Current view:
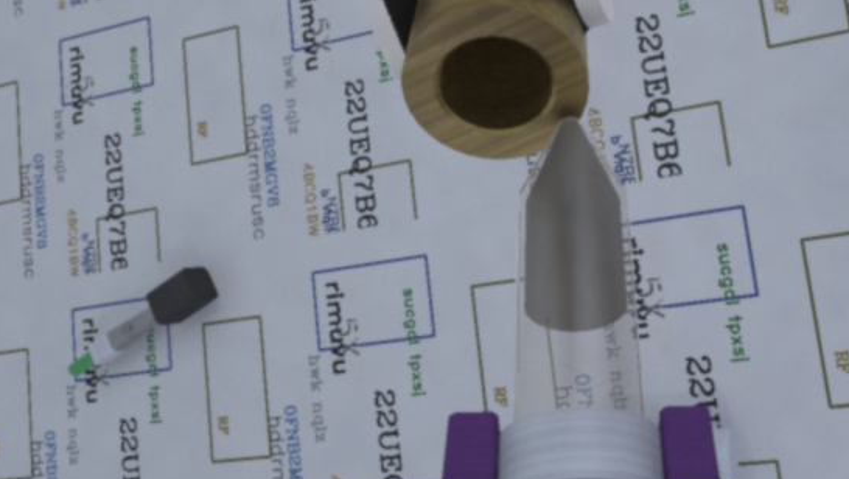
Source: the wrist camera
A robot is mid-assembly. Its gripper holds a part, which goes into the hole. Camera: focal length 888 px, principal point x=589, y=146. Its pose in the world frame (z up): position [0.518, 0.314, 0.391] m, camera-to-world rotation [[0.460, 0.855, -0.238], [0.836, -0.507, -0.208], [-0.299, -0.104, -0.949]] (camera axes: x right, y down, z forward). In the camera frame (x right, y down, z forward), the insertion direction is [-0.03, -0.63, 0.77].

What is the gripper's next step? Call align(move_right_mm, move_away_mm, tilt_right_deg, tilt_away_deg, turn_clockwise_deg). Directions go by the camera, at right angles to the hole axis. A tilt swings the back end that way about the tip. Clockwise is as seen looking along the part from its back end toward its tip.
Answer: align(-12.9, -6.4, -1, -12, 0)

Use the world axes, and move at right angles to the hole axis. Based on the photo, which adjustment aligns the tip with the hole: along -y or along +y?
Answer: -y

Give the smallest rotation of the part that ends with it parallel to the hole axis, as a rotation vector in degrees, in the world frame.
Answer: [-5, -10, 3]

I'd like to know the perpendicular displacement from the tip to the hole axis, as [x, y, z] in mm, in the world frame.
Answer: [-9.1, -6.6, 8.9]

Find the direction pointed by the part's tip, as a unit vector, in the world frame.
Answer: [-0.83, 0.23, -0.51]

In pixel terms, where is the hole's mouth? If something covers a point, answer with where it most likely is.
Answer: x=495, y=88

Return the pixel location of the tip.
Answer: x=570, y=125

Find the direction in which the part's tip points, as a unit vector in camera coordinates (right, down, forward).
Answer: [-0.03, -0.78, 0.63]

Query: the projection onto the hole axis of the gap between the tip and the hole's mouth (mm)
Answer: 1.1 mm

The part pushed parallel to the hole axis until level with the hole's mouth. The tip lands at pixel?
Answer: x=570, y=121
